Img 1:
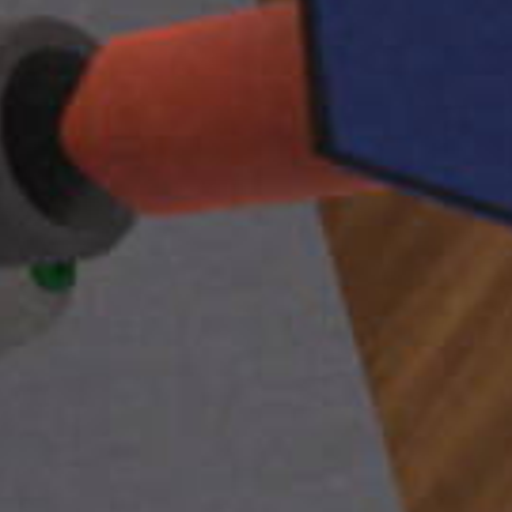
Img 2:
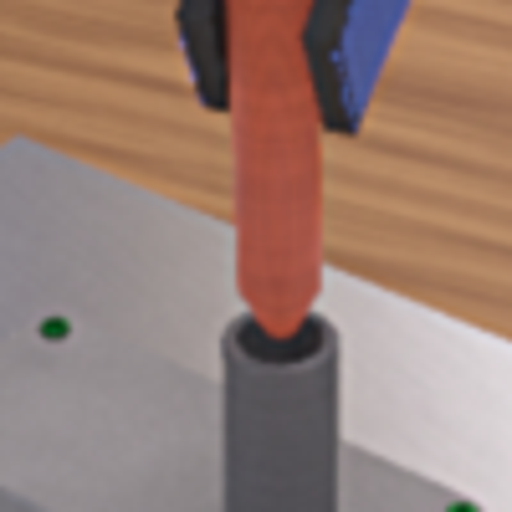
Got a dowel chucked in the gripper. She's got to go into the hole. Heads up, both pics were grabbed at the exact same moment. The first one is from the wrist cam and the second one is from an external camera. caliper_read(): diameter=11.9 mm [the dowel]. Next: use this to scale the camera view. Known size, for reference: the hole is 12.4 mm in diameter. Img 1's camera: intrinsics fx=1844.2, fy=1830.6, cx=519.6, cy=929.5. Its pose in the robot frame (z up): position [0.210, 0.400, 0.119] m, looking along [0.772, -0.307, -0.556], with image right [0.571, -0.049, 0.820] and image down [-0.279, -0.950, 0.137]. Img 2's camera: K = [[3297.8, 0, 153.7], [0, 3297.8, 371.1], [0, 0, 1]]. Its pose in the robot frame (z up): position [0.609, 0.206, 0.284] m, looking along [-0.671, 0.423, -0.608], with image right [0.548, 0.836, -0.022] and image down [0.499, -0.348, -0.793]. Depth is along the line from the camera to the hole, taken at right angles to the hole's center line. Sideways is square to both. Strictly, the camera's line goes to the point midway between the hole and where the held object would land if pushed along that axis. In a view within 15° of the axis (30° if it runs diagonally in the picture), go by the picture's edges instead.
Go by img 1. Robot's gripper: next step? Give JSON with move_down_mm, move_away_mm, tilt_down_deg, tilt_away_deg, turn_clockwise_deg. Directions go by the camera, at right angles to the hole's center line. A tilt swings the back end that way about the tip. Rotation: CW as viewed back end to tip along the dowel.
{"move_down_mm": 0.0, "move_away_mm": 0.1, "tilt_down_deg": 0, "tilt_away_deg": 2, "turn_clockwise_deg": 0}
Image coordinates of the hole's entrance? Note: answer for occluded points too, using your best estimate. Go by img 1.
(67, 140)
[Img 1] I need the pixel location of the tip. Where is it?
(81, 137)
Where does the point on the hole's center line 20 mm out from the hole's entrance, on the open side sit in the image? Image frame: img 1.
(273, 109)
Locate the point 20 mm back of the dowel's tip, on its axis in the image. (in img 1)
(282, 105)
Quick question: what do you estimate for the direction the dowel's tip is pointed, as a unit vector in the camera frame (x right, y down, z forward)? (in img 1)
[-0.80, -0.15, 0.59]
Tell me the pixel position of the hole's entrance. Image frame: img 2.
(281, 338)
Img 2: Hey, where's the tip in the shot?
(280, 328)
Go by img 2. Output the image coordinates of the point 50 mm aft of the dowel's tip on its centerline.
(273, 10)
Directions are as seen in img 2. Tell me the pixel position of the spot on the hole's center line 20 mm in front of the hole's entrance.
(281, 218)
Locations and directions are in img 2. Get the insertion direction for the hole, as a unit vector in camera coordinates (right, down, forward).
[0.02, 0.79, 0.61]
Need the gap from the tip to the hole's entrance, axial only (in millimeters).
1.5 mm
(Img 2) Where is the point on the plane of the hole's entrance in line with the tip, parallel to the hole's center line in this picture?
(280, 337)
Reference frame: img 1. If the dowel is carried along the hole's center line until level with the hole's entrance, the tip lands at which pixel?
(67, 139)
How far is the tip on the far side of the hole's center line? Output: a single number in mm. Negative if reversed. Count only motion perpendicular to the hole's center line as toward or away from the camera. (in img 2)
+0.1
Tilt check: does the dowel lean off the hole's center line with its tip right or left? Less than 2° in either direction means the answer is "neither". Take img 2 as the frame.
neither
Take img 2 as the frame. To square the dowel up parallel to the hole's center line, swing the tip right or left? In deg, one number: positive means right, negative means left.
-1
